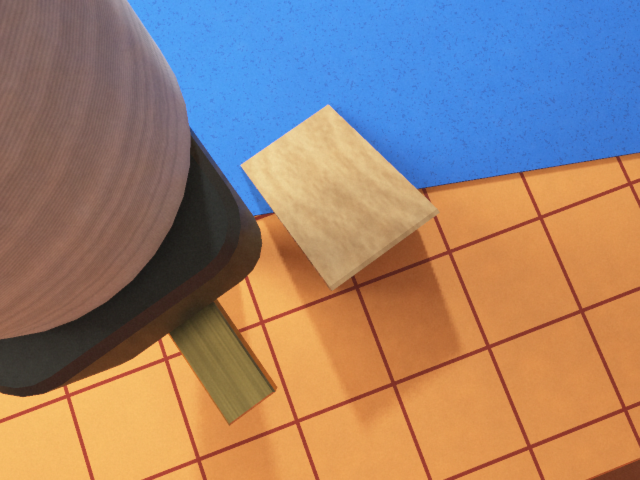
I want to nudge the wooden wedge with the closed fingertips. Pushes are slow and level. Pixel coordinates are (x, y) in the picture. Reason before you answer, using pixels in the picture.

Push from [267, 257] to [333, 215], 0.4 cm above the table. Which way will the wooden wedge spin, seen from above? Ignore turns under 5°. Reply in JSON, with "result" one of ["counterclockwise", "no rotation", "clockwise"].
Center of mass: [343, 208]
Looking along the push, its line passes 0.1 cm left of the center of mass.
That leaves almost no lever to turn it.
Answer: {"result": "no rotation"}
